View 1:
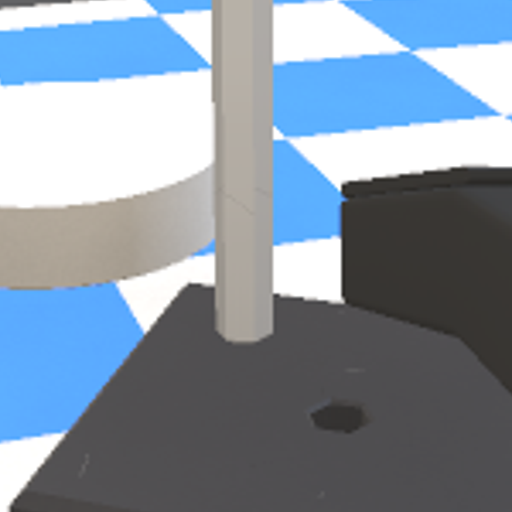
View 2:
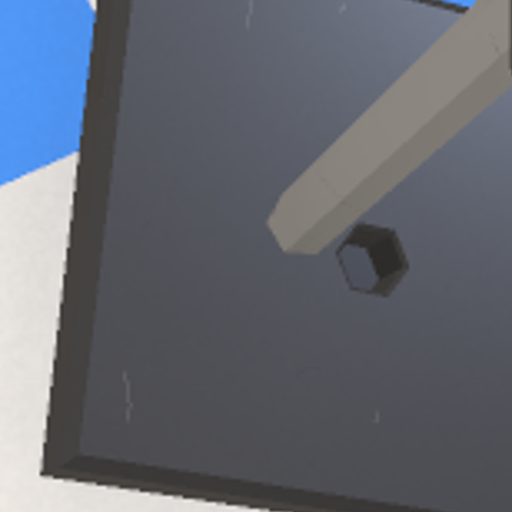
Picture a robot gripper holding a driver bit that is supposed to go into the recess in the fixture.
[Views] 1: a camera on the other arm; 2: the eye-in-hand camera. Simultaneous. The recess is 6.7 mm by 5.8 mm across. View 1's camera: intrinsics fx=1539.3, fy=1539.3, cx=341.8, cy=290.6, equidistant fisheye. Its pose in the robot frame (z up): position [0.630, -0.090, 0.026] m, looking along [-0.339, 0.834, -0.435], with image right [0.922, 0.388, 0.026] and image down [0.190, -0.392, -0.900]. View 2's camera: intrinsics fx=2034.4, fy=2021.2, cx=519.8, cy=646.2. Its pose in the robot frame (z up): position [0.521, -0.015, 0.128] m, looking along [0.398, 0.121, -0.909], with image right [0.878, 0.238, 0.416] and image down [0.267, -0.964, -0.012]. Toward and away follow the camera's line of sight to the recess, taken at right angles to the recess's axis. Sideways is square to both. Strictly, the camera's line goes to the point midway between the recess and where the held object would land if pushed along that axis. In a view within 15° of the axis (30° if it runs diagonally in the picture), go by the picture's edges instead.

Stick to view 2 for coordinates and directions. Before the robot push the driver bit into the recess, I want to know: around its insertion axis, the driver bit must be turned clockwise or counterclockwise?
Clockwise

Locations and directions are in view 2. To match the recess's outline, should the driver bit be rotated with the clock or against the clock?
with

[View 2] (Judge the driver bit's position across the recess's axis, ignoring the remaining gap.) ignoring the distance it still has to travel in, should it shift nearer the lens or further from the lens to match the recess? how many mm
further from the lens, 8.4 mm

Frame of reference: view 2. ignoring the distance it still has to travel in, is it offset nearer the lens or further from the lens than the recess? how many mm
nearer the lens, 8.4 mm

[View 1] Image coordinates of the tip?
(244, 334)

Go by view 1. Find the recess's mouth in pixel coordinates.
(340, 415)

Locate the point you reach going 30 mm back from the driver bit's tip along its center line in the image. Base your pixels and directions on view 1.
(242, 55)

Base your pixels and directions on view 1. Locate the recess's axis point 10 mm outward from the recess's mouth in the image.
(342, 331)

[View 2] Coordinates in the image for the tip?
(297, 226)

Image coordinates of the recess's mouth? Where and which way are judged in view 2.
(373, 259)

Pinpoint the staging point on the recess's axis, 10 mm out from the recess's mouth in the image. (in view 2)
(410, 240)

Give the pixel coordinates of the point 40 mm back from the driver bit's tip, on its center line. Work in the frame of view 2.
(458, 77)

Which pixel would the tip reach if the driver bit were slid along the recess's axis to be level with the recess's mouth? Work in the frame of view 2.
(269, 243)

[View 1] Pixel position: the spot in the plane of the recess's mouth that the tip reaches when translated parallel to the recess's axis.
(245, 403)
